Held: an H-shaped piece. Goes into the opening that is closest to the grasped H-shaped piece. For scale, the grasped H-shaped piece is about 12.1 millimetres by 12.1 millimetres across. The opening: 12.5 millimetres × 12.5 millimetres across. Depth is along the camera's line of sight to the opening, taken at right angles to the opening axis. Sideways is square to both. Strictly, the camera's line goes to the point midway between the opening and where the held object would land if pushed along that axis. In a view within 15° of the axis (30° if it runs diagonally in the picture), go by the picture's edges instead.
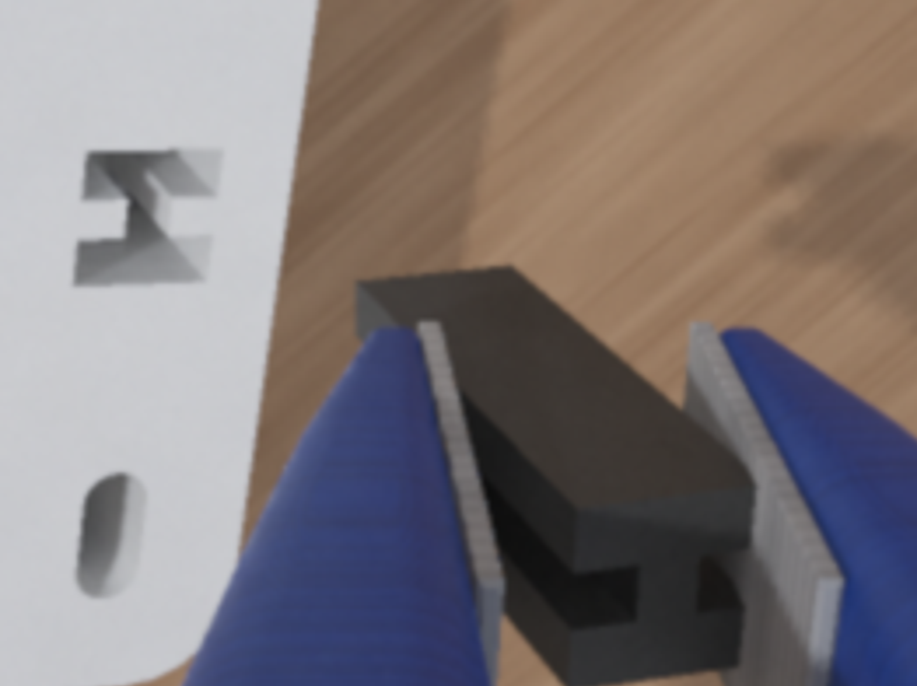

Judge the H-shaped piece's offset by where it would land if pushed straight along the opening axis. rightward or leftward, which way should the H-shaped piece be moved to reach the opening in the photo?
leftward
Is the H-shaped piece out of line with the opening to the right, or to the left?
right
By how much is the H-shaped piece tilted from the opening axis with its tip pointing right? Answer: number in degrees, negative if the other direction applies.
0.3
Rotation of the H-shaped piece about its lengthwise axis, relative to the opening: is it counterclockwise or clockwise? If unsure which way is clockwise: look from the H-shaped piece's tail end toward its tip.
counterclockwise
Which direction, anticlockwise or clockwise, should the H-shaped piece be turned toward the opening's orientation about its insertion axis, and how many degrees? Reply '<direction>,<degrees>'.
clockwise,6.1
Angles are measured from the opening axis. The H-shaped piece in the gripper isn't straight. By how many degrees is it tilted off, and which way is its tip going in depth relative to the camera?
8.7°, tip away from the camera
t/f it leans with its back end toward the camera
true
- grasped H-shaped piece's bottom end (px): (432, 349)
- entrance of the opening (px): (147, 218)
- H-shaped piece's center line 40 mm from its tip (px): (656, 577)
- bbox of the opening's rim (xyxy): [73, 148, 222, 287]
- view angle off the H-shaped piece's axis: 28.7 degrees
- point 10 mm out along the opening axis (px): (188, 265)
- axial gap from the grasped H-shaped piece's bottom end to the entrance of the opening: 35 mm
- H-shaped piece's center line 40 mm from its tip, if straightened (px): (709, 633)
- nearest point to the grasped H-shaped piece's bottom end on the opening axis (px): (305, 404)
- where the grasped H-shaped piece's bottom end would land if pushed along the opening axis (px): (258, 172)
